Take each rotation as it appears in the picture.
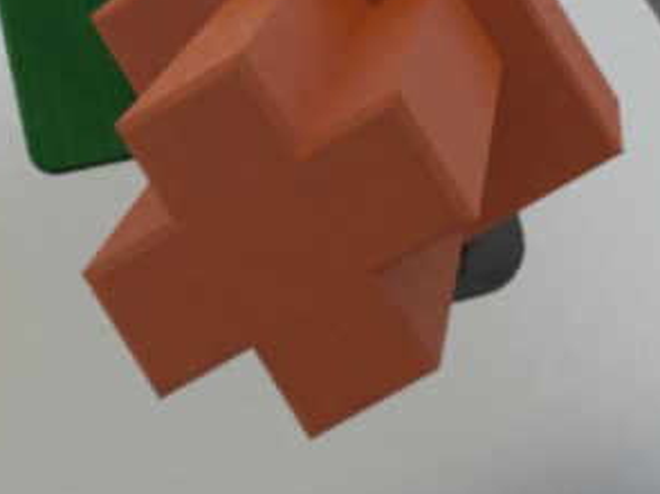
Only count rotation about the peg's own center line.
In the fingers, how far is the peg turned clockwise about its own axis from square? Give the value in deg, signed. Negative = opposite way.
-17
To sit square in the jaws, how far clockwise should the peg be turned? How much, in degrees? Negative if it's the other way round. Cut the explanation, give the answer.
17
